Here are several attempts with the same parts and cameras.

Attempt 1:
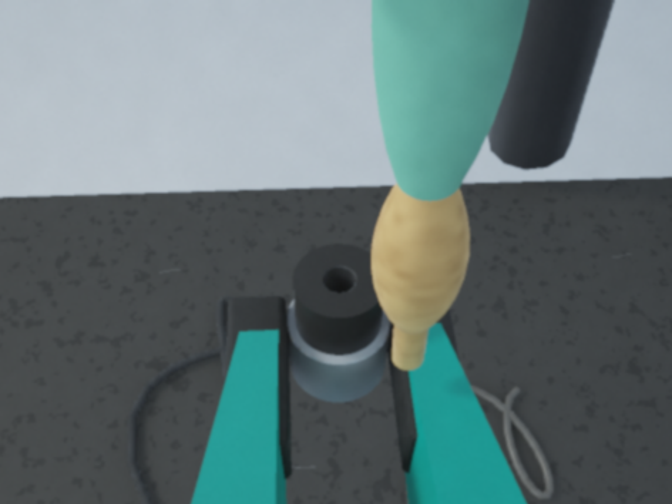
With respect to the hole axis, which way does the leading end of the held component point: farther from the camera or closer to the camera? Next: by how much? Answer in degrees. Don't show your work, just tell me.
1° farther

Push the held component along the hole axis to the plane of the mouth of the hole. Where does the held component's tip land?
(406, 363)

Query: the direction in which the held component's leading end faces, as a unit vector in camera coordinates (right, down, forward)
[0.05, 0.53, 0.85]

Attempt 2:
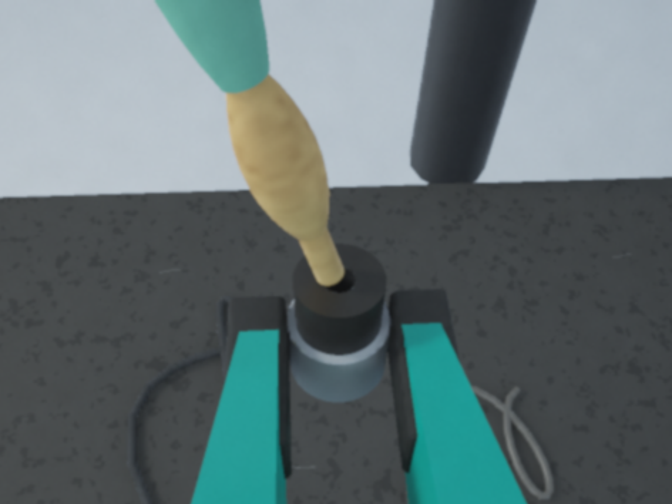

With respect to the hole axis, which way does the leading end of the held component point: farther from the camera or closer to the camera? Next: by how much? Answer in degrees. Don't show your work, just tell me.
5° closer

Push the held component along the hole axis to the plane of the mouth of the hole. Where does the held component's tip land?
(330, 278)

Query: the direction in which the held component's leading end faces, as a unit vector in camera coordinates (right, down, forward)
[0.30, 0.59, 0.75]

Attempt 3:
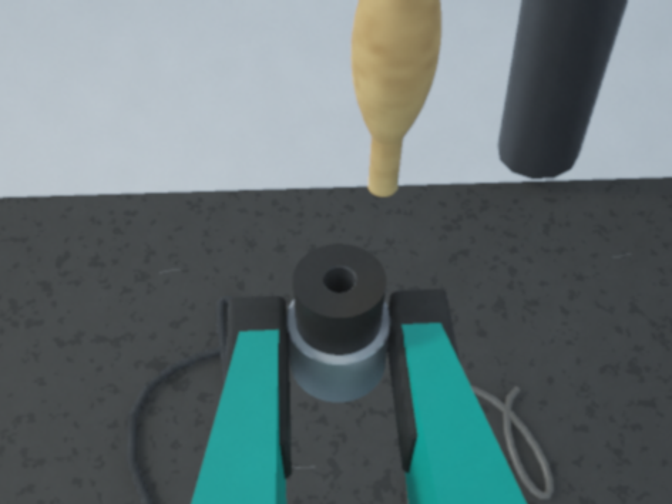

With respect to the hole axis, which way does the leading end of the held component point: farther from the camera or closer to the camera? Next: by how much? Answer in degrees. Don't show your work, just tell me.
0°

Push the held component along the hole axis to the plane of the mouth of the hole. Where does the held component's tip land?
(378, 238)

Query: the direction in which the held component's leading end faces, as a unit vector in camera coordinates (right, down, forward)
[0.01, 0.55, 0.84]

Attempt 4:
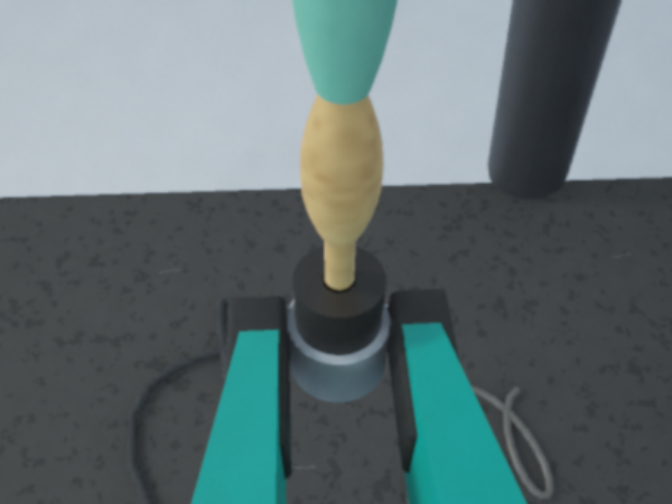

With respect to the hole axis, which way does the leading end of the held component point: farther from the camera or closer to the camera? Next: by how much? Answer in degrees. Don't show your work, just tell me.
0°

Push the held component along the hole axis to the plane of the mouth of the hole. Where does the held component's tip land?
(339, 279)

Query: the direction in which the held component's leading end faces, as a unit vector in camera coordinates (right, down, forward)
[0.01, 0.55, 0.84]

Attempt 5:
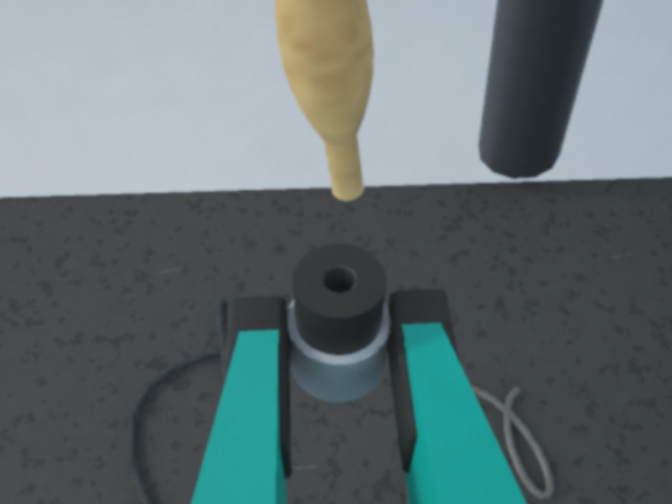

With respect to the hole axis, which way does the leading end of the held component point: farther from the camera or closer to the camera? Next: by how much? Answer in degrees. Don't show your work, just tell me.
1° closer

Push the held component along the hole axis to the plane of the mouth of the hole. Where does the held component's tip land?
(346, 258)

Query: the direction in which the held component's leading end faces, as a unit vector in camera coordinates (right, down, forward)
[0.15, 0.55, 0.82]

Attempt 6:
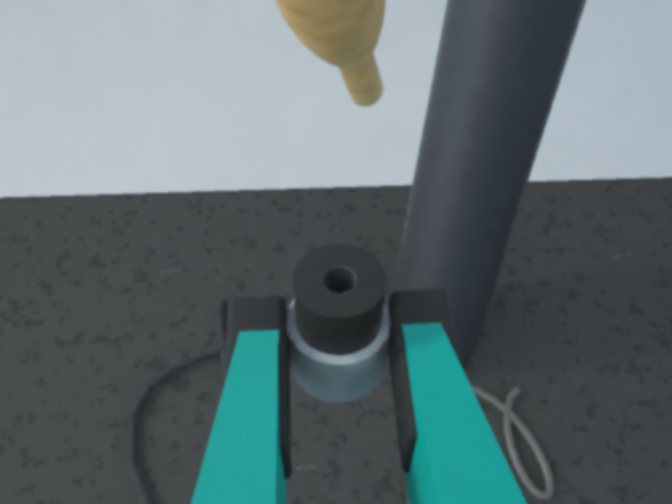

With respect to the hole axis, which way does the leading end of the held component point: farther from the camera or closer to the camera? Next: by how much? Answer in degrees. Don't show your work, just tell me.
27° farther

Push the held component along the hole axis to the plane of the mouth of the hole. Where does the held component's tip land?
(358, 236)

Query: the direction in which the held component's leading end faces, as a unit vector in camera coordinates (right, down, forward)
[0.23, 0.11, 0.97]

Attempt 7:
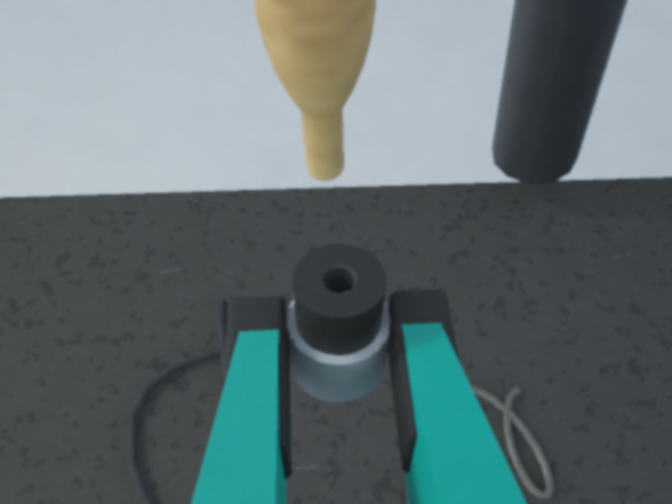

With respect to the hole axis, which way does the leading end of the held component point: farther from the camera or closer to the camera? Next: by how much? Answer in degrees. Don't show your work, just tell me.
7° farther

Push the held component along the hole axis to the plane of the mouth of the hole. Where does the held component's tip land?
(326, 306)

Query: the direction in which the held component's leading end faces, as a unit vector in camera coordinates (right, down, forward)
[0.04, 0.44, 0.90]

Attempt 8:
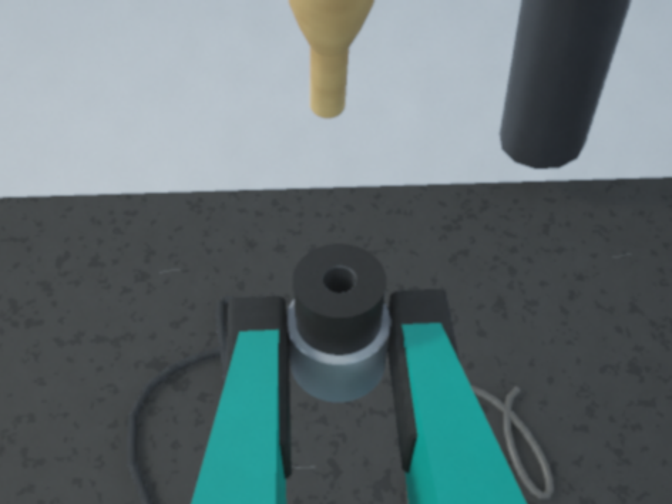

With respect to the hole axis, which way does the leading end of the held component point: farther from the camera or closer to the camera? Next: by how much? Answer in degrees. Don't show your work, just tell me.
9° farther

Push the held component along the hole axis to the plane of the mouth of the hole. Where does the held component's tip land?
(328, 256)

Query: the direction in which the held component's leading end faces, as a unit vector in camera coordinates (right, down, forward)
[-0.02, 0.40, 0.92]
